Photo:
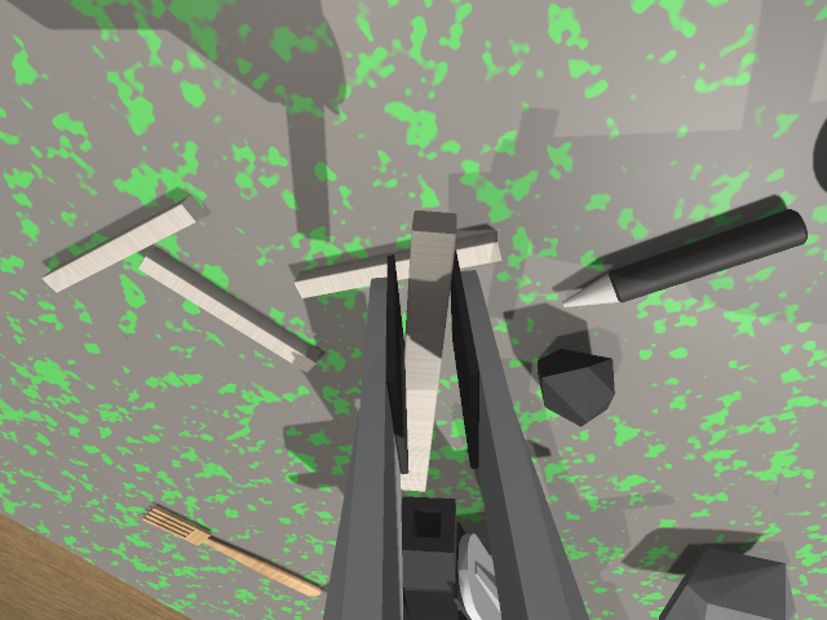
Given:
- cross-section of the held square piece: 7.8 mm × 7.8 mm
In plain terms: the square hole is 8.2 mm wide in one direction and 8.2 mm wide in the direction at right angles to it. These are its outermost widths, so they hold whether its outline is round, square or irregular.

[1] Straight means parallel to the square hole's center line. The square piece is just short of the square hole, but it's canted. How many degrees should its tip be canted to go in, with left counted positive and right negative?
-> -7.6°

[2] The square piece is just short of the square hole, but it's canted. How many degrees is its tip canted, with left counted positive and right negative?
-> +7.6°

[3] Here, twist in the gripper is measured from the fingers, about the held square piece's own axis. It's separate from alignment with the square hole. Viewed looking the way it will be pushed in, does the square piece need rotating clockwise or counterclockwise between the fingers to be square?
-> counterclockwise

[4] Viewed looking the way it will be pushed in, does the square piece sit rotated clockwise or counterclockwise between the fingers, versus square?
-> clockwise

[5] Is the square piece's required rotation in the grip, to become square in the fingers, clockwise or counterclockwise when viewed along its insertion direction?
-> Counterclockwise

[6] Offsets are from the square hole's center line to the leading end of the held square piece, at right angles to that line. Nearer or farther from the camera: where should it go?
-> nearer

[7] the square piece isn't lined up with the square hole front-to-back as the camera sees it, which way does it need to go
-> forward, toward the camera

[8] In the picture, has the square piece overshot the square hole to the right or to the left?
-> It has overshot to the left.

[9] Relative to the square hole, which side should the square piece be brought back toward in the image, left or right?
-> Right

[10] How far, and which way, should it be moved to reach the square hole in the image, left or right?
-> 3 mm right
